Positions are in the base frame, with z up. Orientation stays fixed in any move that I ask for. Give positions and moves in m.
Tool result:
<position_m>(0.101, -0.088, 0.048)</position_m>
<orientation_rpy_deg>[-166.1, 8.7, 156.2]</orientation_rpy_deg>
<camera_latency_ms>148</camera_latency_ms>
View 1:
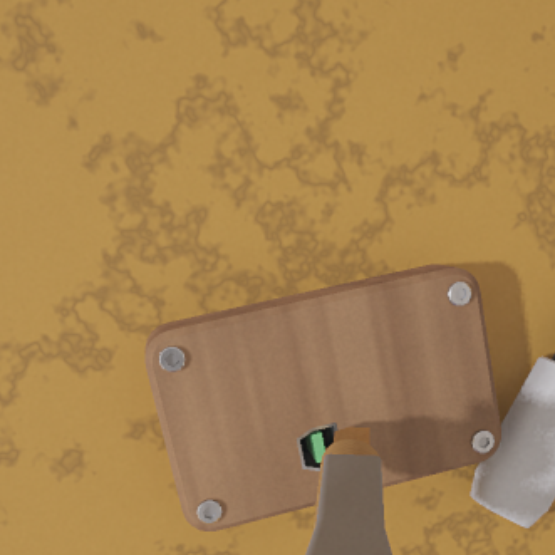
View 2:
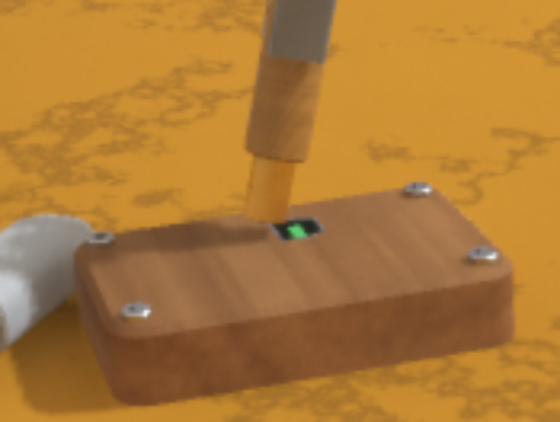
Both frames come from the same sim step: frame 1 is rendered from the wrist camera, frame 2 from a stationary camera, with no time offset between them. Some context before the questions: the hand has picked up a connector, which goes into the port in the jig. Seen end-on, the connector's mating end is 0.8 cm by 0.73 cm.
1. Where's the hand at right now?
(0.101, -0.088, 0.048)

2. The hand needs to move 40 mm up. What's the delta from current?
(0.000, 0.000, 0.040)
